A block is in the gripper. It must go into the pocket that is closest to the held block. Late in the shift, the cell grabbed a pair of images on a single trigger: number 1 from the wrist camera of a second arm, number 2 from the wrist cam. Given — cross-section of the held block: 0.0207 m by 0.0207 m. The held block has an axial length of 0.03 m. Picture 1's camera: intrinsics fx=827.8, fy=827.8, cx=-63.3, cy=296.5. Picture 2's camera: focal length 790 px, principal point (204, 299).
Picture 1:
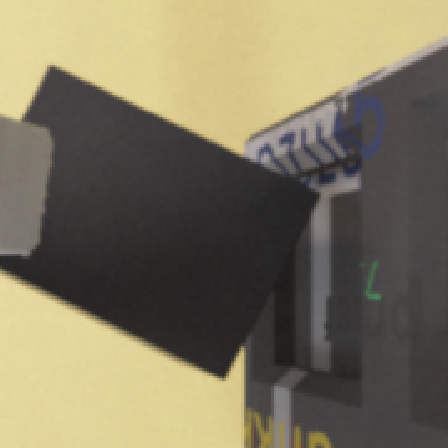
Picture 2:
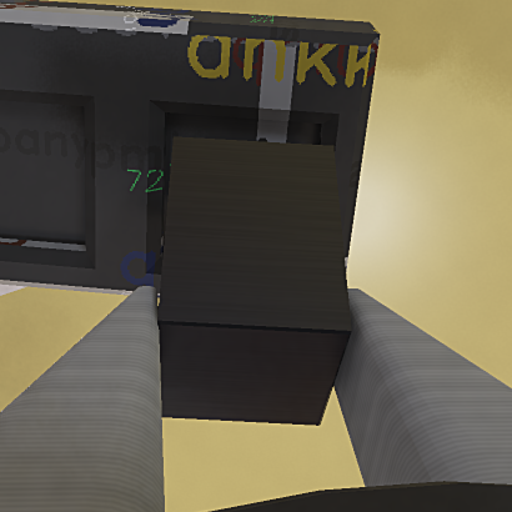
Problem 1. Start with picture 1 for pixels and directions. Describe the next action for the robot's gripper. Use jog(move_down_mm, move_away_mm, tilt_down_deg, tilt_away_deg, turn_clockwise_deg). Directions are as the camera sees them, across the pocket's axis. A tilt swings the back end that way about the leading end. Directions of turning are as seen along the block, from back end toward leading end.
jog(-2.1, -1.4, 27, -5, -1)
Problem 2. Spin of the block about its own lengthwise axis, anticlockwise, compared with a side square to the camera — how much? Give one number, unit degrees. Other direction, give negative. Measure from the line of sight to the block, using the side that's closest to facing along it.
8
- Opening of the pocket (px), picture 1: (298, 270)
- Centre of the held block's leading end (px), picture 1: (243, 289)
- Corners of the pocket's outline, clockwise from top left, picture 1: (257, 180), (350, 147), (350, 384), (257, 365)
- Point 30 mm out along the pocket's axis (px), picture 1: (22, 270)
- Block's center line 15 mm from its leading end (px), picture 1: (120, 228)
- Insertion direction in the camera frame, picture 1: [1.00, 0.00, 0.00]
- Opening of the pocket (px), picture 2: (237, 198)
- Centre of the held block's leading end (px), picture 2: (246, 196)
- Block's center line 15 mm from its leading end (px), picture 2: (246, 280)
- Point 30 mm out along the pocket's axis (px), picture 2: (222, 281)
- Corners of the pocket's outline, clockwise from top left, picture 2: (163, 115), (323, 127), (305, 274), (158, 262)
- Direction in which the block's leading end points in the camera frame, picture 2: [0.03, -0.79, 0.61]
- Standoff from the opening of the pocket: 5.4 mm
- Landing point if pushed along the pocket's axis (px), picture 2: (248, 185)
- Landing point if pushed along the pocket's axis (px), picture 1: (292, 289)
